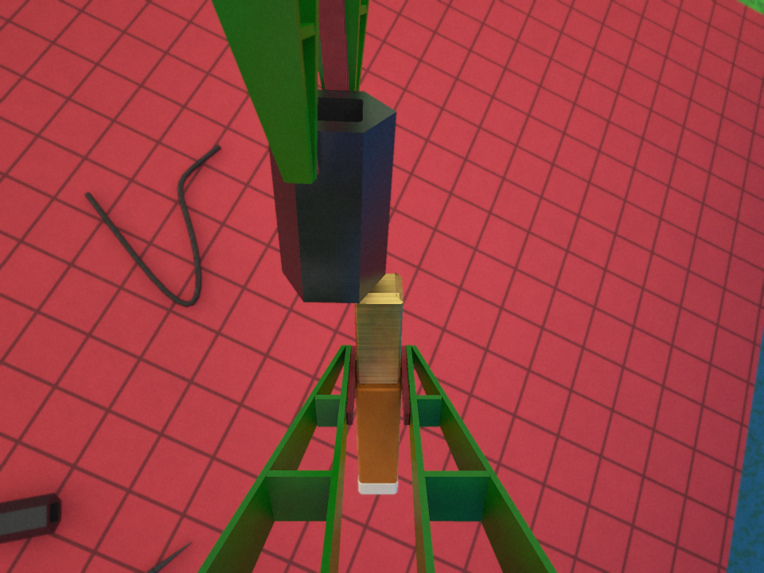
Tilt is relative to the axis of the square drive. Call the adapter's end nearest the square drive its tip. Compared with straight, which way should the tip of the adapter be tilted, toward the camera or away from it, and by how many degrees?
Toward the camera, 4°
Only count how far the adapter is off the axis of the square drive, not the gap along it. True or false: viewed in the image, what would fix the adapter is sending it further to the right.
True
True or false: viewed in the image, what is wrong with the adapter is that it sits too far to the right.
False
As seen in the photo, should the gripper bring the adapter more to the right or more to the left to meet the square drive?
It should bring it more to the right.
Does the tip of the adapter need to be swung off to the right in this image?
Yes.
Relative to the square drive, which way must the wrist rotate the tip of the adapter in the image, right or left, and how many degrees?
Right, 2 degrees
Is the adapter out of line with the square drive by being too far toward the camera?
No
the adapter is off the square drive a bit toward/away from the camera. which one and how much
away, 0.9 mm
